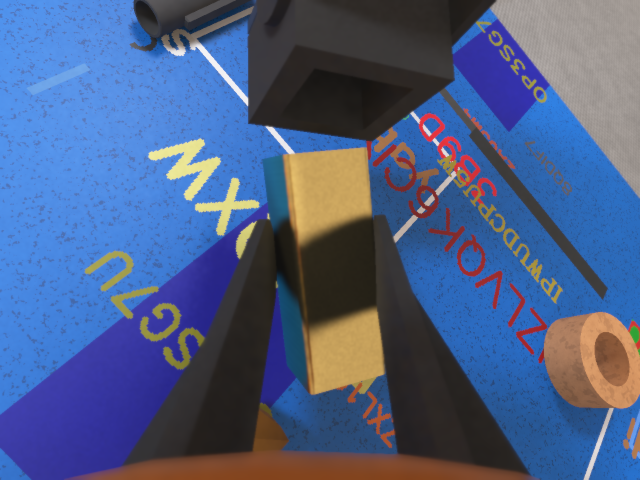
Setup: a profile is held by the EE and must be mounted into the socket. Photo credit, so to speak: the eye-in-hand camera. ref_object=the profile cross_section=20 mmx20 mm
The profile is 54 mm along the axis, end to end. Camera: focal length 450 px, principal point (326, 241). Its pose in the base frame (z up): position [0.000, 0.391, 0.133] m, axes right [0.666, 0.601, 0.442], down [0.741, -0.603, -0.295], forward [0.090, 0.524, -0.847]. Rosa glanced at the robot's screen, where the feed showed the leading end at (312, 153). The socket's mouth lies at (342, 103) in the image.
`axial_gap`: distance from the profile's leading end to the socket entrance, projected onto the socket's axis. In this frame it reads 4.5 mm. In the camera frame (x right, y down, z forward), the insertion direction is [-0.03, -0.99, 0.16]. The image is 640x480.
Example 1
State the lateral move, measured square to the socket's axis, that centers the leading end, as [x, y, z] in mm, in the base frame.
[1.1, -2.3, 16.8]

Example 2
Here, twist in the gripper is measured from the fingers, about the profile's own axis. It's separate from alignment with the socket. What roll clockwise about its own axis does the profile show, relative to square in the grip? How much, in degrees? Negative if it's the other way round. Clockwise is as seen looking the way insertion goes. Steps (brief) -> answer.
Across its leading end, its midline runs from (271, 157) to (350, 150)
Square in the fingers, that would run from (270, 157) to (354, 149)
So it's rolled about 23° clockwise
Answer: 23

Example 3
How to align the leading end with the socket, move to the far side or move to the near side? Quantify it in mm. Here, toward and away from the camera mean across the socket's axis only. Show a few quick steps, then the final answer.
Leading end at (312, 153), socket at (342, 103)
Gap along the axis ≈ 4.5 mm
Pushed straight in, it lands at (311, 135)
Its miss has a component of 30.3 px to the far side
Scale that way ≈ 1.95 px/mm
Offset = 30.3 / 1.95 = 15.5 mm
Answer: near side, 15.5 mm

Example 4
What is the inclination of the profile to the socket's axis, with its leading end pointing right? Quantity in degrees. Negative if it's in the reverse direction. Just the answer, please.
-4

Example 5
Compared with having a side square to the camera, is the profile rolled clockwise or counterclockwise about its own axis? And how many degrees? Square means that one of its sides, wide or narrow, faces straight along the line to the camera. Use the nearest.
clockwise, 20 degrees

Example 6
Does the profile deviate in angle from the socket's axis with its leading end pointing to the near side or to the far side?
near side

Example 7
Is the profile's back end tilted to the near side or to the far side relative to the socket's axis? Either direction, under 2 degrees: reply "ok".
far side

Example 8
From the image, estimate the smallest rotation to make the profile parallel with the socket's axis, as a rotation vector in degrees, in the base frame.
[-11, -10, -12]

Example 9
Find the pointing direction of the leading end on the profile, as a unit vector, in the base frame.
[-0.81, 0.45, 0.38]
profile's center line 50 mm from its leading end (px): (332, 353)
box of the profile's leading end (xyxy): [260, 146, 369, 159]
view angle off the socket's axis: 64 degrees
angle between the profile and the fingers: 71 degrees
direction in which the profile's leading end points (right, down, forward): [-0.10, -0.98, -0.16]
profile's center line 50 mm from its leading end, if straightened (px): (318, 372)
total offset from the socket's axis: 17.0 mm
